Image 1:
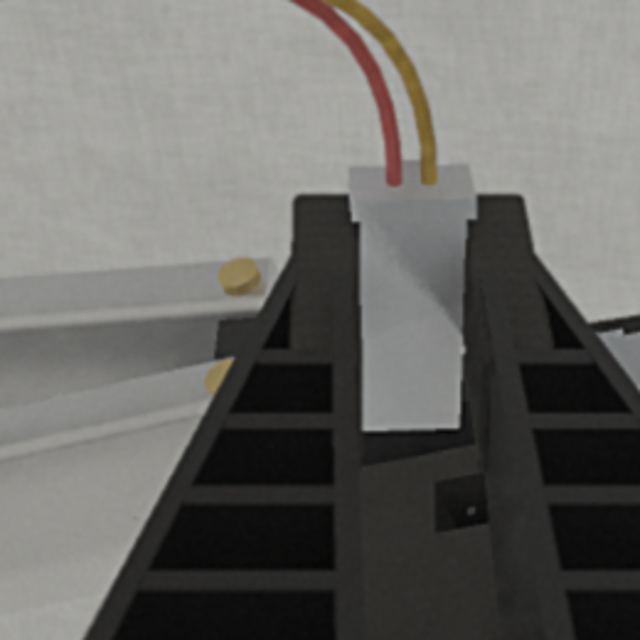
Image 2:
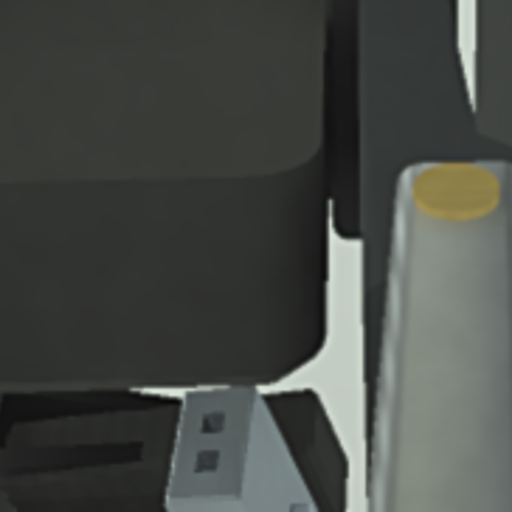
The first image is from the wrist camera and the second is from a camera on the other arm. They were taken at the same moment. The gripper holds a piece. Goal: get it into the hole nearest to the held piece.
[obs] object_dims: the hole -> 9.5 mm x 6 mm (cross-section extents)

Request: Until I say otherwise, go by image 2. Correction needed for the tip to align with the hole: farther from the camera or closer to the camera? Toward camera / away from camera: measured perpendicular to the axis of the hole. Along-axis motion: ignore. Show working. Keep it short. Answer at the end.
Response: Image 2: tip at (210, 441), hole at (206, 250)
Image 1: tip at (406, 413), hole at (481, 498)
Let g be the gap along the axis, d the offset away from image 2's camera, and s the offset to the right in image 2
s ≈ -0.5 mm
In image 2 it looks 13.2 mm out along the axis: 0.85 g - 0.53 d = 13.2
In image 1 it looks -2.8 mm across the axis (right is positive): 0.9 d + 0.44 s = -2.8
Solving: g = 13.7 mm, d = -2.9 mm
Final answer: Farther
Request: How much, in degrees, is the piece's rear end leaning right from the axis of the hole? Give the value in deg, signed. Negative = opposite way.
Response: 15
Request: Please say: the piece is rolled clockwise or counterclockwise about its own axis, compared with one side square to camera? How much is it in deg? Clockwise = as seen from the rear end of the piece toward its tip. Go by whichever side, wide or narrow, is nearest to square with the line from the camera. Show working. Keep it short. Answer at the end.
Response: Across its tip, its midline runs from (173, 444) to (247, 438)
Square to the camera, that would run from (176, 462) to (244, 420)
So it's rolled about 33° counterclockwise
Final answer: 33 deg counterclockwise
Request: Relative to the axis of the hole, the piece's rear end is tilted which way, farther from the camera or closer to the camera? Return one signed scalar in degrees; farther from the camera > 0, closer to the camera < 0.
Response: 18
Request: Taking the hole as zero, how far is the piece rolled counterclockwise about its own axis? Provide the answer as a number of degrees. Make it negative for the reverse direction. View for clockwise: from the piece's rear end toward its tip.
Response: 7
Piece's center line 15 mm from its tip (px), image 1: (409, 272)
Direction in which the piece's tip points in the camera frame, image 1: [0.00, 0.91, 0.41]
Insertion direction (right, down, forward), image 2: [-0.02, -0.95, -0.32]
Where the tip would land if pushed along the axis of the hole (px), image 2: (200, 273)
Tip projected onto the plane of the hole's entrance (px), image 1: (452, 505)
